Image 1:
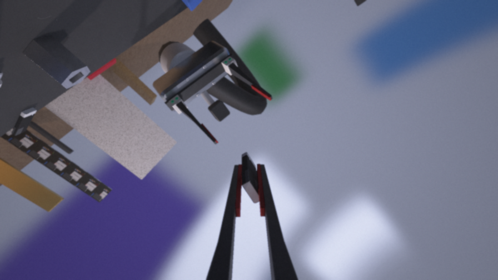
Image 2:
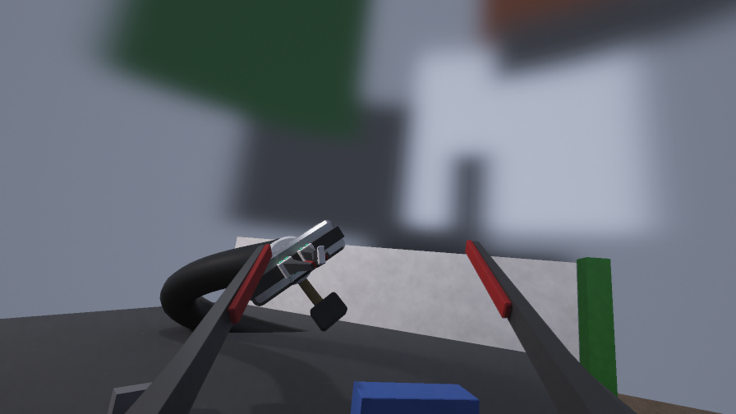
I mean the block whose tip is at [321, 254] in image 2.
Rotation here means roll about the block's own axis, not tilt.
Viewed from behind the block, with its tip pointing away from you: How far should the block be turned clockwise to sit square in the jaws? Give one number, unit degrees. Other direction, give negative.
29.4
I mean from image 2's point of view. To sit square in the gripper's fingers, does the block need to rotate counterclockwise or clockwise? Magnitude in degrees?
counterclockwise, 29.4 deg
